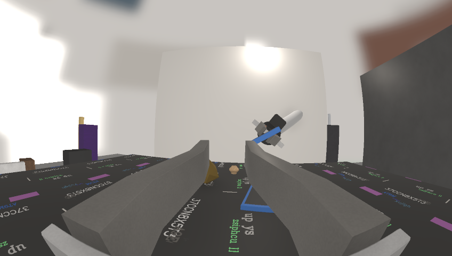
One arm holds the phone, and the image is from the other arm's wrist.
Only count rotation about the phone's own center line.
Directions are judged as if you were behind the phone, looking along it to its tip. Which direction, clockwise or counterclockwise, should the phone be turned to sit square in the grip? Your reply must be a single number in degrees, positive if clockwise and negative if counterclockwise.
22
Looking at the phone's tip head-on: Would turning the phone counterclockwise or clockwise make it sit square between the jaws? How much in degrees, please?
counterclockwise, 22°
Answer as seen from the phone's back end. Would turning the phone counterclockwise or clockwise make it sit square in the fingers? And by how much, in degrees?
clockwise, 22°
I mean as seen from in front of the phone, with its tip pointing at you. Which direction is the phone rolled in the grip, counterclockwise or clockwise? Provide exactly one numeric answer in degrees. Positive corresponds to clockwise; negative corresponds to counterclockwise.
22
